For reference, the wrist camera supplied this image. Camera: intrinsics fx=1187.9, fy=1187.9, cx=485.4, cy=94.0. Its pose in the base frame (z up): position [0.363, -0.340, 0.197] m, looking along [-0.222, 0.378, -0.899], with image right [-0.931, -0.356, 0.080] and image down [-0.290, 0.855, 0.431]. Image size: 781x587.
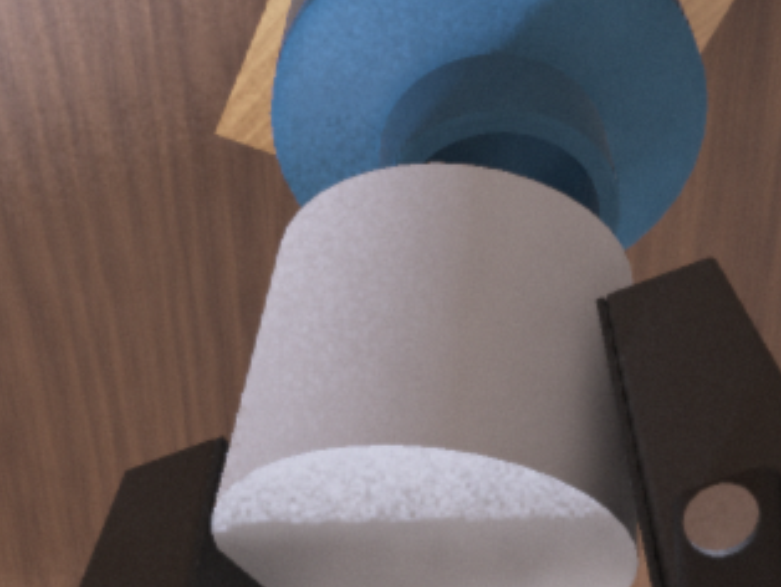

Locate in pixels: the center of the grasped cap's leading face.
[455, 280]

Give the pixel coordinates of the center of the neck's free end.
[499, 217]

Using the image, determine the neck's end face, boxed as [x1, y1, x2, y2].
[381, 116, 616, 309]

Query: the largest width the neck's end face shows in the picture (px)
235 px

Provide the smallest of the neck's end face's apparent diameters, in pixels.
190 px

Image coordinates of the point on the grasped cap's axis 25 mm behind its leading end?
[425, 543]

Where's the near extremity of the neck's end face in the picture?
[494, 117]

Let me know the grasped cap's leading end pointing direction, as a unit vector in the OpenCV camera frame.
[0.07, -0.69, 0.72]

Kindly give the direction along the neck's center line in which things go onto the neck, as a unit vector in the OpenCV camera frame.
[-0.04, -0.50, 0.86]

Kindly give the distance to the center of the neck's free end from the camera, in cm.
12.4 cm

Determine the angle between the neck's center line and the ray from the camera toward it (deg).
36.1°

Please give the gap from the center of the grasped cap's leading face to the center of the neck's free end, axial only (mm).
15 mm

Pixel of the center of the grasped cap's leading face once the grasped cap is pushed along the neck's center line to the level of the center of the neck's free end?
[451, 190]

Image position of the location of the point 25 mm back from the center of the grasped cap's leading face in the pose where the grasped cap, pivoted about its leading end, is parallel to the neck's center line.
[462, 496]

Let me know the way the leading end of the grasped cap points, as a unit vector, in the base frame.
[-0.03, -0.35, -0.94]

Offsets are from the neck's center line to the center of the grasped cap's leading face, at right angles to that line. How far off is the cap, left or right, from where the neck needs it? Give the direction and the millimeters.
5 mm left

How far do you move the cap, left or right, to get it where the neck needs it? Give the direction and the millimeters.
5 mm right

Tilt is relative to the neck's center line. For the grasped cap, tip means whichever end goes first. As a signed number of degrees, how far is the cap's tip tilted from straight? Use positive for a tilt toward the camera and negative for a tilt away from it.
+13.8°

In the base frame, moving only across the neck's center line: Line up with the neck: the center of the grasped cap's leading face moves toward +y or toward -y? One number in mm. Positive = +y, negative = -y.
2

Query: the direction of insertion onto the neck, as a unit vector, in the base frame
[-0.01, -0.09, -1.00]

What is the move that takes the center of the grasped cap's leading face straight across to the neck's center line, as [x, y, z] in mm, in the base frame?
[-5.9, 1.6, -0.1]

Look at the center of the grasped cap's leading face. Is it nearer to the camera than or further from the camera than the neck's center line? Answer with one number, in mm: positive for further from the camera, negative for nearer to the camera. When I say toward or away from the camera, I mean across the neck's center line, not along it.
-4

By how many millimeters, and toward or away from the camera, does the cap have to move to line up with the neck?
4 mm away from the camera.

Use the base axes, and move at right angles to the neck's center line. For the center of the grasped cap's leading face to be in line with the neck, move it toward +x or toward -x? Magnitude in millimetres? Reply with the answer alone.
-x, 6 mm

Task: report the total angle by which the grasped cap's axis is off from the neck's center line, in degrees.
15.6°
